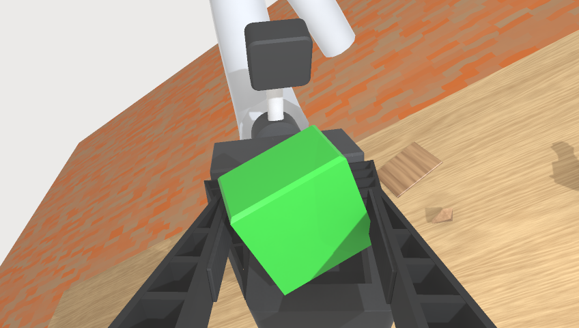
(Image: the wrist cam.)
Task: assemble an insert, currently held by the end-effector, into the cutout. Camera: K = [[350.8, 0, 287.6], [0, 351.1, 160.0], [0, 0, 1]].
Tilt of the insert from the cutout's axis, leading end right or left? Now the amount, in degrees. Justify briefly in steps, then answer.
Leading end at [319, 246]
30 mm back along its center line: [290, 194]
If it were straight, that would be at [317, 200]
The difference has a component of 27.5 px left
At about 3.07 px/mm, that's 27.5 / 3.07 = 9.0 mm
Its rear end leans asin(9.0 / 30) = 17° that way, so its leading end points right
Answer: 17° right
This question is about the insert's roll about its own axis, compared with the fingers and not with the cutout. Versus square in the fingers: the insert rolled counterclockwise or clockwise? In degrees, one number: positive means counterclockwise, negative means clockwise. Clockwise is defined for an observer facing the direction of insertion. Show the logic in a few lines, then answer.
Across its leading end, its midline runs from [278, 269] to [359, 223]
Square in the fingers, that would run from [276, 256] to [365, 236]
So it's rolled about 22° counterclockwise
Answer: 22
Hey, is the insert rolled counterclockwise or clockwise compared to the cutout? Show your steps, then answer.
Across its leading end, its midline runs from [278, 269] to [359, 223]
Matched to the cutout, that would run from [276, 254] to [365, 237]
So it's rolled about 23° counterclockwise
Answer: Counterclockwise
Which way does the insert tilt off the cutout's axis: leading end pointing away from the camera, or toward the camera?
Toward
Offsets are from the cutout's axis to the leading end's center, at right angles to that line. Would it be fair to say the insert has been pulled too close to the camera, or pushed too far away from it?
pulled
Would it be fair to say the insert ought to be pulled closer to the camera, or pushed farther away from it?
pushed
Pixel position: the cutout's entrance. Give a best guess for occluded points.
[320, 254]
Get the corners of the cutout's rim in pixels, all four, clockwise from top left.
[274, 229], [364, 226], [372, 283], [271, 284]
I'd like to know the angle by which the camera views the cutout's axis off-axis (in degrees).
27
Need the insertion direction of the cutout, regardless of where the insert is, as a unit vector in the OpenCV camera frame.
[0.09, 0.66, 0.74]
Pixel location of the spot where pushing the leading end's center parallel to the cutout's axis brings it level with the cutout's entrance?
[320, 260]
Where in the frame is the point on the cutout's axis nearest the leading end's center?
[319, 240]
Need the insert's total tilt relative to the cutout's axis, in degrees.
19
